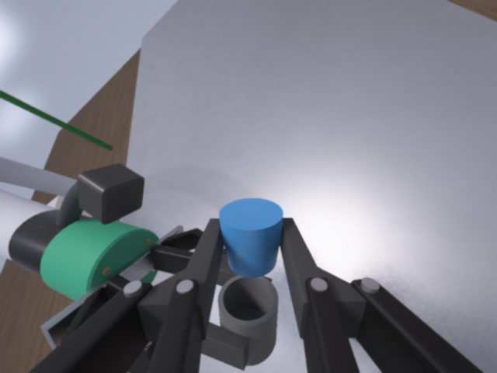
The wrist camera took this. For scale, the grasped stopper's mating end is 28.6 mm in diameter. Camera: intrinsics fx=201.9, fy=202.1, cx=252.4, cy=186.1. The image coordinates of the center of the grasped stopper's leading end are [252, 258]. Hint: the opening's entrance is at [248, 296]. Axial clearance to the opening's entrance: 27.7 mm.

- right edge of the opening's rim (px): [273, 295]
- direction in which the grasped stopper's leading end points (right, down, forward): [0.02, 0.93, 0.38]
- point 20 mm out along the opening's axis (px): [247, 269]
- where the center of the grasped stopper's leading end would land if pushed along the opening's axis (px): [252, 297]
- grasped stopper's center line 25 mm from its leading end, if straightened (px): [252, 217]
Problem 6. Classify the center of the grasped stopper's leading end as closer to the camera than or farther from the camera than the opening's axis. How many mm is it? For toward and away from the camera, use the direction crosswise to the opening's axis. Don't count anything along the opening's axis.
closer, 1.0 mm
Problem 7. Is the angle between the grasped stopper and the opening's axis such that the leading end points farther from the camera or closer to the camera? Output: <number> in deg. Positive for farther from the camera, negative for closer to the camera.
1
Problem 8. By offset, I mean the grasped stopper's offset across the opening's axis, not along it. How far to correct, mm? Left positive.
2.7 mm
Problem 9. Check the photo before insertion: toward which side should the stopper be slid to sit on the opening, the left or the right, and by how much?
The left, 2.7 mm
